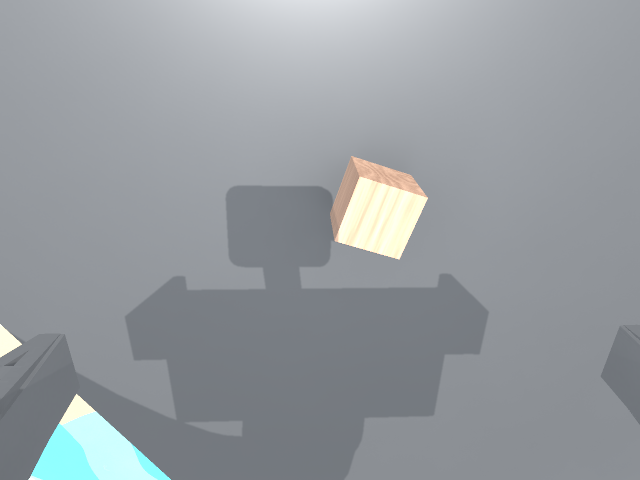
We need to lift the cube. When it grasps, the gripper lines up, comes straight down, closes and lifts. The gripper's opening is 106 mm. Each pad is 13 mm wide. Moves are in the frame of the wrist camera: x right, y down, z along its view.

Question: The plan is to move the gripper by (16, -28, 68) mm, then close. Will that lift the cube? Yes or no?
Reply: No
